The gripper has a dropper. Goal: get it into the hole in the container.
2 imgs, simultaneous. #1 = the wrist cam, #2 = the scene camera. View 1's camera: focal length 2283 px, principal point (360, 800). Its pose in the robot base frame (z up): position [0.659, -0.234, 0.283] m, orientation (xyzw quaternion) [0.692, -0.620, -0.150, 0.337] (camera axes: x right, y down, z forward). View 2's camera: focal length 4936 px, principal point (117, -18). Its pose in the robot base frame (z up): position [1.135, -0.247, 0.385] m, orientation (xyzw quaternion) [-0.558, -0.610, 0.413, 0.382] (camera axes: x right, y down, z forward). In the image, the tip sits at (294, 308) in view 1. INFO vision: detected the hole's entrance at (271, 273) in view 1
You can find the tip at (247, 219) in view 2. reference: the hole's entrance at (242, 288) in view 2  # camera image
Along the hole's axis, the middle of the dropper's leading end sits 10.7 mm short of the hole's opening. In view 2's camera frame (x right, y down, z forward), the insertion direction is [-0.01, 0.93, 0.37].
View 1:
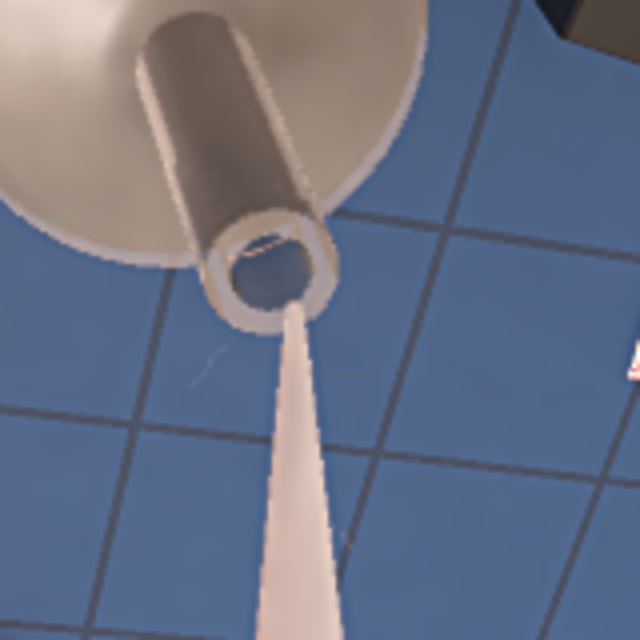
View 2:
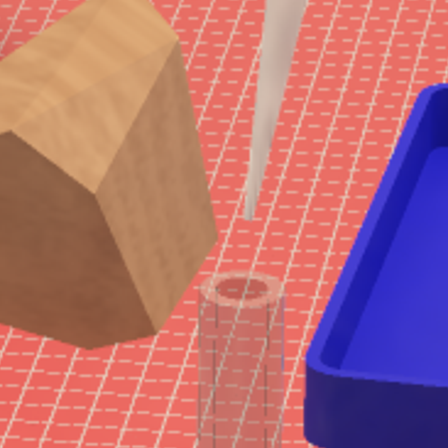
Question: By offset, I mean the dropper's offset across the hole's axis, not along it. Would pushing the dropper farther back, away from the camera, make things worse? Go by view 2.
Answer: No
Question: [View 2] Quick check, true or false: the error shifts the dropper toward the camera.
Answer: True
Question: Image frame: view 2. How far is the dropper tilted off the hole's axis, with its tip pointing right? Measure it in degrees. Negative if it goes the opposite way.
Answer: -9
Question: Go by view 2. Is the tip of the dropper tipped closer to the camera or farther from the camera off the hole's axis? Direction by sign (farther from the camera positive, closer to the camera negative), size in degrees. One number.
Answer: -12
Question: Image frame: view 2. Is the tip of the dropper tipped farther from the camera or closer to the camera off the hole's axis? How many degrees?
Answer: closer, 12°
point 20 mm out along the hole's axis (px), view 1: (322, 408)
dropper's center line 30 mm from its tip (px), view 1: (298, 609)
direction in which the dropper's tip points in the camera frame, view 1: [-0.03, -0.79, 0.61]
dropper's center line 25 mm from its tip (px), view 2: (282, 22)
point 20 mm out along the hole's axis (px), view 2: (244, 141)
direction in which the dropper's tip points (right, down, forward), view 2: [-0.16, 0.97, 0.17]
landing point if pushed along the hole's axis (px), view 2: (246, 298)
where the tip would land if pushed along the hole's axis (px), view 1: (268, 240)
